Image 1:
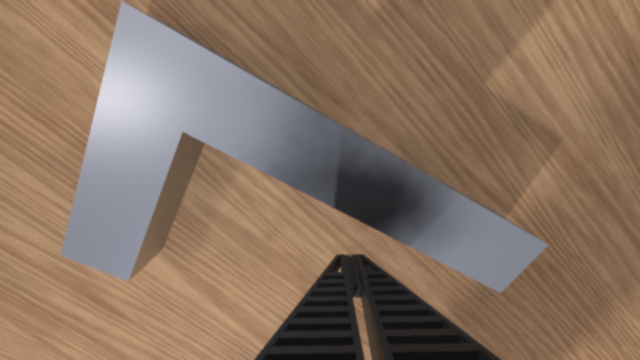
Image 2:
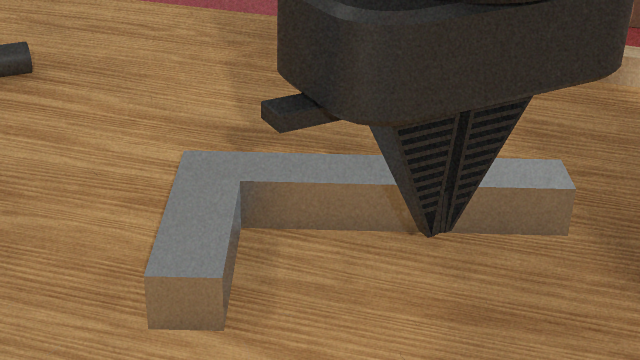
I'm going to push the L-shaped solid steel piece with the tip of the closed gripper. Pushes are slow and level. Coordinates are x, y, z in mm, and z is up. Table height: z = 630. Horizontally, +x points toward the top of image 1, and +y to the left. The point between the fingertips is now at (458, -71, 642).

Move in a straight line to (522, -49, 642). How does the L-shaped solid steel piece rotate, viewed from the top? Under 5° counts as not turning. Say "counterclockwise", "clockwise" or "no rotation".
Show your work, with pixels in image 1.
The push goes from (349, 259) to (283, 79).
In image 1, it goes mostly up.
The center of mass is at (282, 173).
The push's line passes right of the center of mass.
Pushing up, right of the center of mass, turns it counterclockwise.
Answer: counterclockwise
